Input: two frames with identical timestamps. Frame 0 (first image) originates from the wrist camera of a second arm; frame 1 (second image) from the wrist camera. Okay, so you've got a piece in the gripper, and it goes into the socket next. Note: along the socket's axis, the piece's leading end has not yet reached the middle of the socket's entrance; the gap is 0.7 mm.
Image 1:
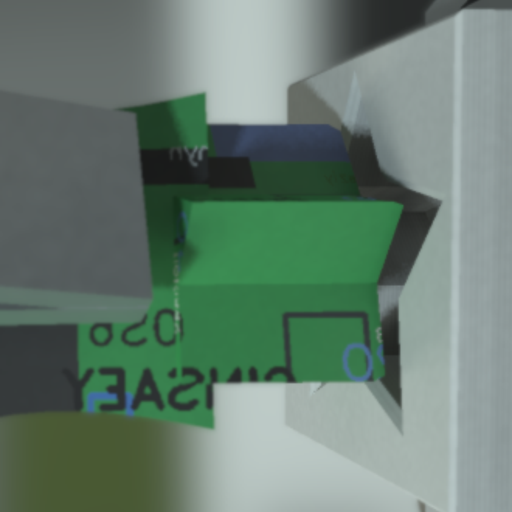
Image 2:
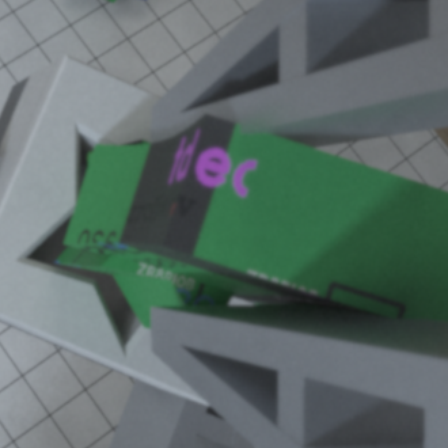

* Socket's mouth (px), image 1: (352, 260)
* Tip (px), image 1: (345, 263)
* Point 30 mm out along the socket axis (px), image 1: (21, 261)
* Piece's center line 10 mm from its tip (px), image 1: (236, 263)
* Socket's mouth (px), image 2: (139, 231)
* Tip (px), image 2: (140, 231)
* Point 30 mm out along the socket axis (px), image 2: (275, 228)
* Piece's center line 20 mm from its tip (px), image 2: (221, 229)
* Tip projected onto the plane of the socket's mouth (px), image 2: (138, 231)
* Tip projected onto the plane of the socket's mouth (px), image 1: (352, 263)
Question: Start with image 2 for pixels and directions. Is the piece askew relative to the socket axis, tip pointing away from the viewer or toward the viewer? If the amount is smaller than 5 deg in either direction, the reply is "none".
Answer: none
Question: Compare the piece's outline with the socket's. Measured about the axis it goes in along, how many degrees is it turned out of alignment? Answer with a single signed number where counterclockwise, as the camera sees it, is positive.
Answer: +5.8 degrees
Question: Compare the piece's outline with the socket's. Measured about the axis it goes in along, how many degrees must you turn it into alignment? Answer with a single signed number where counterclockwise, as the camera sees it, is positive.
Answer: -5.8 degrees
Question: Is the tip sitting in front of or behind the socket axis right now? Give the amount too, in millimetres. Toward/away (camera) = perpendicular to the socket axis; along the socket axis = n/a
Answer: 0 mm
